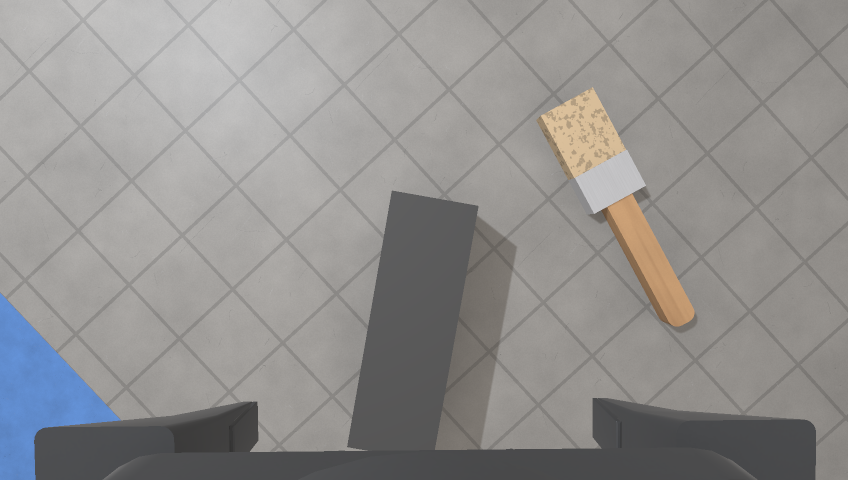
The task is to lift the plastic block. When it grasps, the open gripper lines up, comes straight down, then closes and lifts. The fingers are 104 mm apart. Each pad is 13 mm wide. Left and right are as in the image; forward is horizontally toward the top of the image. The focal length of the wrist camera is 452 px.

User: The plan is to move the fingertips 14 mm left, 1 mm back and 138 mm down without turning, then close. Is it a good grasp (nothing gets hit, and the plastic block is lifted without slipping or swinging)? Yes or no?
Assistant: Yes

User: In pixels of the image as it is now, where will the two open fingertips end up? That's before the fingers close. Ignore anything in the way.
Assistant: [317, 326] and [486, 324]

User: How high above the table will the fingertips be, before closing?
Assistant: 24 mm
